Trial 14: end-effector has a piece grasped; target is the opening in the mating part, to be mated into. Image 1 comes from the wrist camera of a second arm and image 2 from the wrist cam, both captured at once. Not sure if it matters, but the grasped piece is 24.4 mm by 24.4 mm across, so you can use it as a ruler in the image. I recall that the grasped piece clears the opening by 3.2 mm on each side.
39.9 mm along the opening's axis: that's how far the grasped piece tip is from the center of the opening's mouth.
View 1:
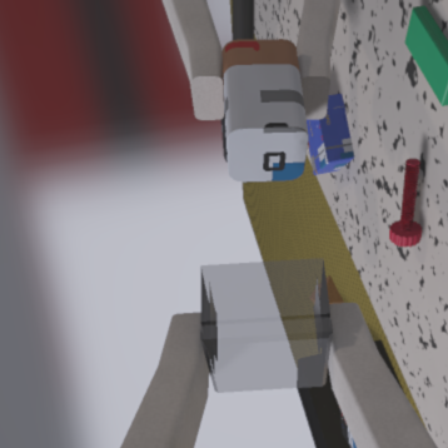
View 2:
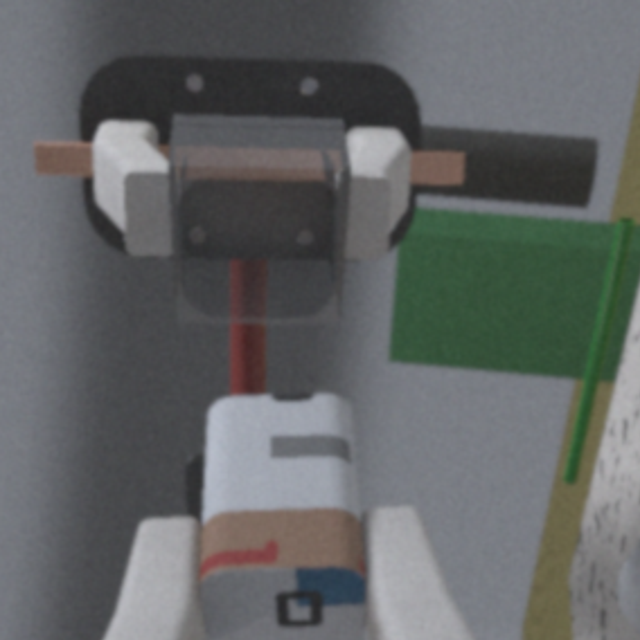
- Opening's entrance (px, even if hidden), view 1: (264, 294)
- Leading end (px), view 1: (267, 156)
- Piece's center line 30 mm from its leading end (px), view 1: (260, 86)
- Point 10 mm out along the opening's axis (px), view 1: (262, 266)
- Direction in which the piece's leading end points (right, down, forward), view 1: [0.08, 0.89, -0.45]
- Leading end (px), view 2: (281, 446)
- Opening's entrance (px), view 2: (259, 250)
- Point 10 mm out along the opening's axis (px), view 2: (260, 277)
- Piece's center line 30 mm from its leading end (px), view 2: (283, 579)
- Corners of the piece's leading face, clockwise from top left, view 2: (205, 396), (351, 392), (349, 492), (217, 496)
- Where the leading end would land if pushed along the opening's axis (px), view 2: (275, 322)
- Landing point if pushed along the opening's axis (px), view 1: (275, 261)

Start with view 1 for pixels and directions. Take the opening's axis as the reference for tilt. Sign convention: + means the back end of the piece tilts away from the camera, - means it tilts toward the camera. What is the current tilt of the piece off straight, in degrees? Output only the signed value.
-4

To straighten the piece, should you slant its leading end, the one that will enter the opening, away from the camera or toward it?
toward

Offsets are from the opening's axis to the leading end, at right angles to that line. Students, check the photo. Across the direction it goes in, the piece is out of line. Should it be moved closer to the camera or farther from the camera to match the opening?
Farther

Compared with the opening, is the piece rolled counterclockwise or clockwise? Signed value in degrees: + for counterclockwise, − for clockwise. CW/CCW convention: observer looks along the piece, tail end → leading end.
4

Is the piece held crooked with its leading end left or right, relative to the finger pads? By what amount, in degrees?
Right, 1 deg
